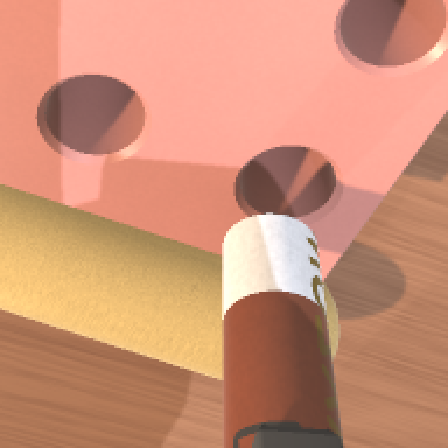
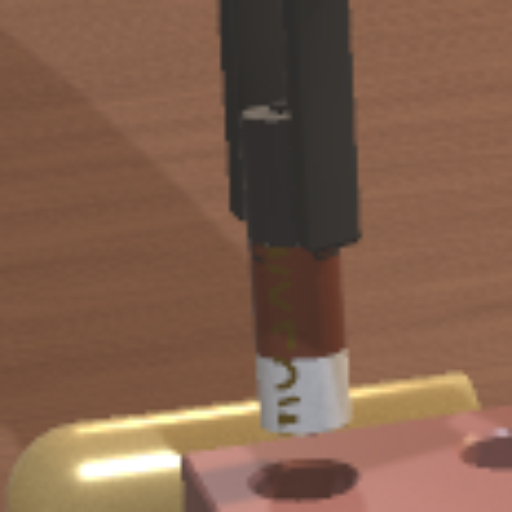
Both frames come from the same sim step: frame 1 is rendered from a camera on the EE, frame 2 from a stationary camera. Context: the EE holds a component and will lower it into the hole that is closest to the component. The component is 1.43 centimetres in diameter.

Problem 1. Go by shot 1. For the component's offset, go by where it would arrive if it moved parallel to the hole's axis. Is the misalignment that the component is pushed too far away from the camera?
Yes
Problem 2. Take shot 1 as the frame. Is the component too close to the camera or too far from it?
Too far
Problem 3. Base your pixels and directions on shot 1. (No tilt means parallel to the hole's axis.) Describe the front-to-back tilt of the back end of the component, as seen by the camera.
Leaning away from the camera
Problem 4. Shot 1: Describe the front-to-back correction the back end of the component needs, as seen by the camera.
Leaning toward the camera
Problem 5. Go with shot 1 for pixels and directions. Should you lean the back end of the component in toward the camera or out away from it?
toward
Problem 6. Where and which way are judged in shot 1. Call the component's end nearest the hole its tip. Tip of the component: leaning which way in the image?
Right
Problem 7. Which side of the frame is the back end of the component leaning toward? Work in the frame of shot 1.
Left
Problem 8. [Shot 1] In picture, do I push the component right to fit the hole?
Yes
